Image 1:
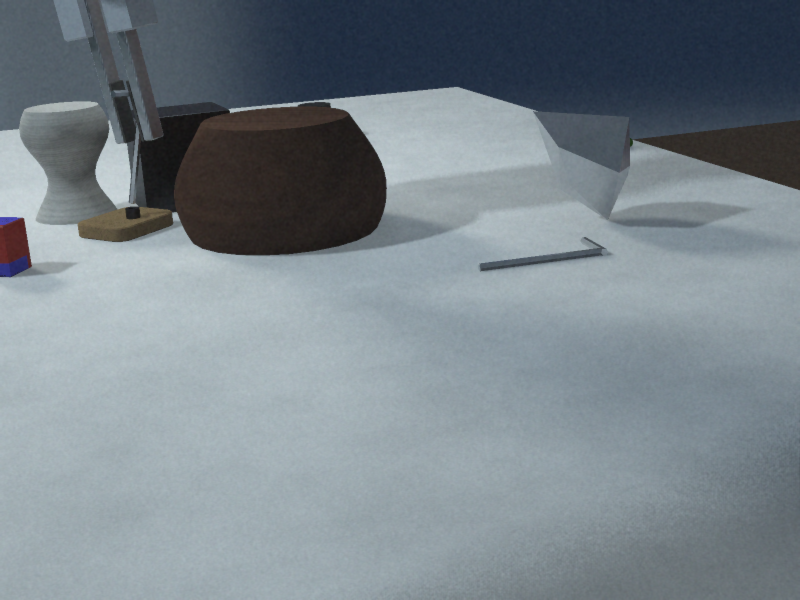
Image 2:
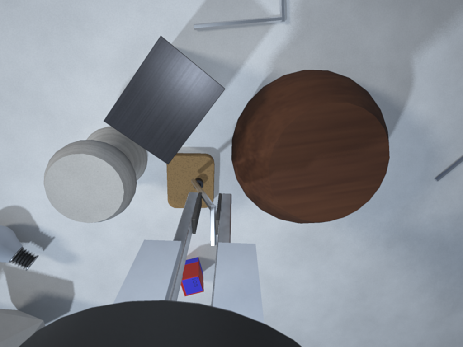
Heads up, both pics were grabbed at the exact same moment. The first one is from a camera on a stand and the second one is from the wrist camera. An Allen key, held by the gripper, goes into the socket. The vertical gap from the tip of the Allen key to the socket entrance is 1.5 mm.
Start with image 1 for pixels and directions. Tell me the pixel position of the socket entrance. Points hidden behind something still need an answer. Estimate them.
x=132, y=207
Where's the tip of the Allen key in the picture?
x=131, y=203
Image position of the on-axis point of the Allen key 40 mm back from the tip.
x=138, y=132
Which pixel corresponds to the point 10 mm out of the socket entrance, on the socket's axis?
x=130, y=190
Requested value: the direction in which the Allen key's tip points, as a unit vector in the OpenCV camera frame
[-0.16, 0.93, 0.32]
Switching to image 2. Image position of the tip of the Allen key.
x=193, y=180
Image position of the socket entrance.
x=198, y=185
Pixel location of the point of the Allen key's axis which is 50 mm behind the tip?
x=208, y=201
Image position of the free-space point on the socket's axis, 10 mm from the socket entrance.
x=198, y=190
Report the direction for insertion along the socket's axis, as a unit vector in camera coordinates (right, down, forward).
[-0.12, -0.33, 0.94]
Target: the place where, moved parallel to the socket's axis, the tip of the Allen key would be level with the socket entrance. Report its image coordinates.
x=193, y=180
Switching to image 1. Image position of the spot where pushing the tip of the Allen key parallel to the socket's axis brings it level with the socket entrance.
x=132, y=205
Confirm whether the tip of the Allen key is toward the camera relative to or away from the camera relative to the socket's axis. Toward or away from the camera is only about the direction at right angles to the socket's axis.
away
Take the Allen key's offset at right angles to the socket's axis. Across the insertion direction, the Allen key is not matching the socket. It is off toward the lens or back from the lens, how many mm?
Back from the lens, 5.7 mm.
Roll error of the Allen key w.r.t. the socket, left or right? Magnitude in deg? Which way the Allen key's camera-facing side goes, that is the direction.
Can't tell exactly from this view: probably between 12.0° left and 38.0° right. I'd look again from closer, or from another side.
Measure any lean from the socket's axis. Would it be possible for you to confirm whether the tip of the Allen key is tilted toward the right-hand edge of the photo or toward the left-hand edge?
It is tilted toward the left-hand edge.
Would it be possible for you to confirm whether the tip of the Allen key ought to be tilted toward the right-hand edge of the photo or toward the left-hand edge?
It ought to be tilted toward the right-hand edge.
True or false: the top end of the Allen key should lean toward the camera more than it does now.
False
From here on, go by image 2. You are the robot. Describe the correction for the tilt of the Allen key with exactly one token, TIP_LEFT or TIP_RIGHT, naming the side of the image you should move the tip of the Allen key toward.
TIP_RIGHT
